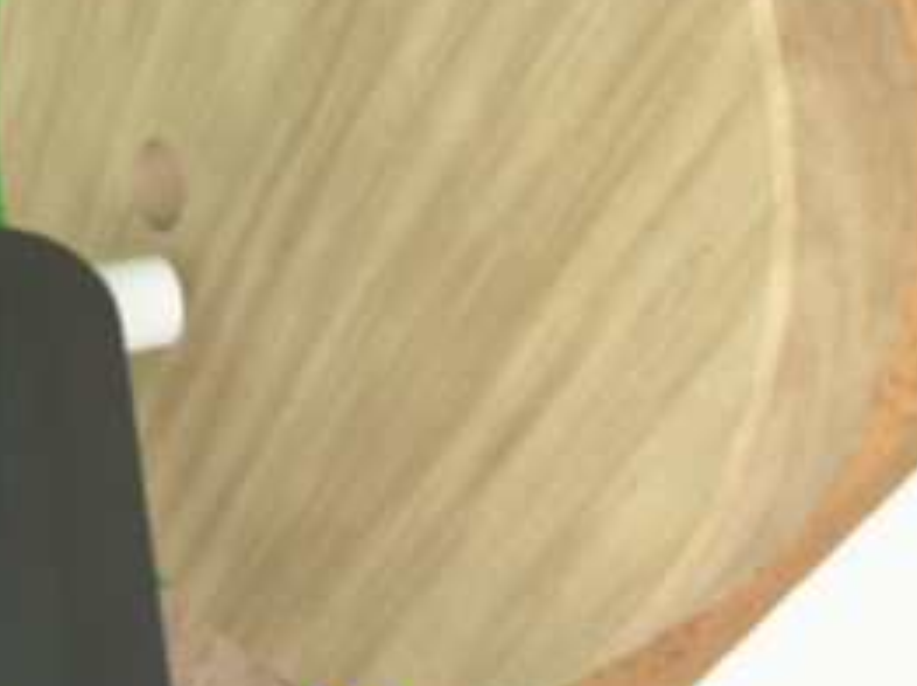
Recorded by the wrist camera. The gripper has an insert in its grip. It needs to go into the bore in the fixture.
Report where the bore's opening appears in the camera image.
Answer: [157, 185]

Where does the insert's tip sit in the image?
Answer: [159, 299]

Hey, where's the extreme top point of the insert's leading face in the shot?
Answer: [152, 255]

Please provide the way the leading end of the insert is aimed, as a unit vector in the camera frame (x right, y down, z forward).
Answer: [0.84, -0.11, 0.53]

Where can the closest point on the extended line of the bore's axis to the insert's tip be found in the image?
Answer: [135, 188]

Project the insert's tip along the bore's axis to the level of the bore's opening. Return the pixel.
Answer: [181, 295]

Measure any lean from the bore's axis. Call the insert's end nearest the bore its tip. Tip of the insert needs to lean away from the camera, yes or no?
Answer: Yes

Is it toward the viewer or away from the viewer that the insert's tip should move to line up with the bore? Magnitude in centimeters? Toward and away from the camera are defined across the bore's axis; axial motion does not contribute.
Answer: away, 0.08 cm

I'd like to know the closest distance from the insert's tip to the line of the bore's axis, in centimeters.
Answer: 1.10 cm
